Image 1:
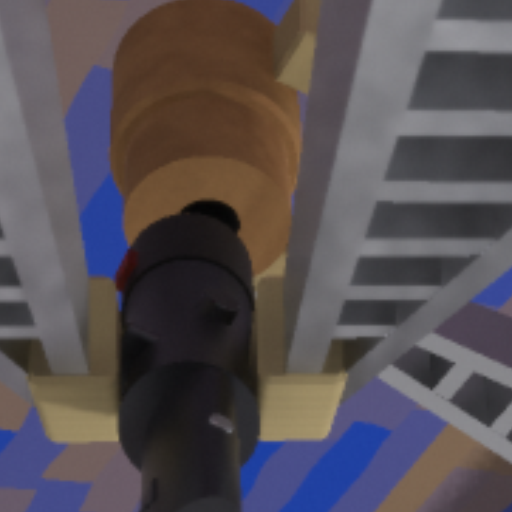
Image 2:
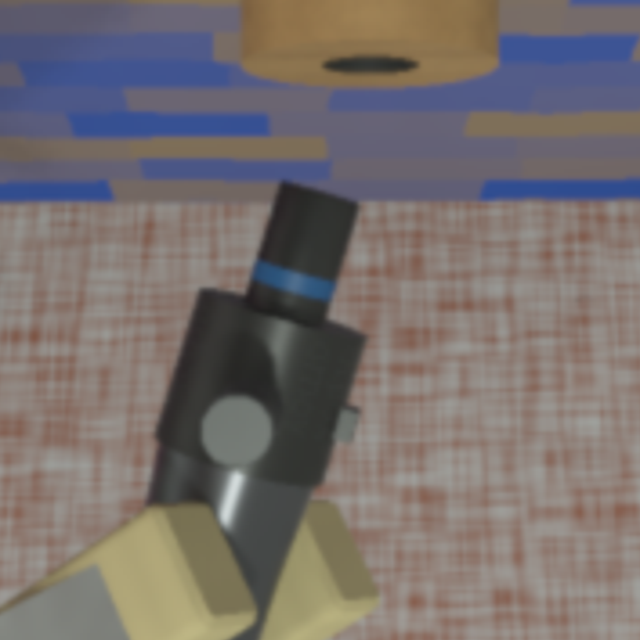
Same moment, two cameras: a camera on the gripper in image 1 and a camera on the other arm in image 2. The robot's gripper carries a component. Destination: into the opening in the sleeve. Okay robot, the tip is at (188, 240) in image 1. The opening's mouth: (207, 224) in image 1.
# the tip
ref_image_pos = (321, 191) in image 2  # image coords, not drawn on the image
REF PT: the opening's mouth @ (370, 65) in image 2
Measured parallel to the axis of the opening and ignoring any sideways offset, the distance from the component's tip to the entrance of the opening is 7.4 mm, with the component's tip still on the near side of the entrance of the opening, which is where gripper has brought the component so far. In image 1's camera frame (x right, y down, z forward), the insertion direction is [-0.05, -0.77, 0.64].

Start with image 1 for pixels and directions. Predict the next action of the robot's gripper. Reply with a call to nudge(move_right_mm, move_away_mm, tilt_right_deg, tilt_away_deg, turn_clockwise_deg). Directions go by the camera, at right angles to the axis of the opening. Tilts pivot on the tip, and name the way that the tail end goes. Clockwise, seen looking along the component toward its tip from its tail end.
nudge(1.8, 4.5, 0, 19, 0)
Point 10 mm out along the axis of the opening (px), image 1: (209, 296)
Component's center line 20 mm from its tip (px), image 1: (188, 332)
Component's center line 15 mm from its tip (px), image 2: (250, 421)
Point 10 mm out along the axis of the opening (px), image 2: (371, 224)
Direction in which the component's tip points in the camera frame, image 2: [0.29, -0.95, 0.09]
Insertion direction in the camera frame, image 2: [-0.02, -0.97, 0.22]
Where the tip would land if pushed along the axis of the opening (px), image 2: (321, 76)
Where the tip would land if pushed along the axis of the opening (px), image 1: (187, 187)
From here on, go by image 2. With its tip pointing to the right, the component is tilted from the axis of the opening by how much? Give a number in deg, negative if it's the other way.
17.0
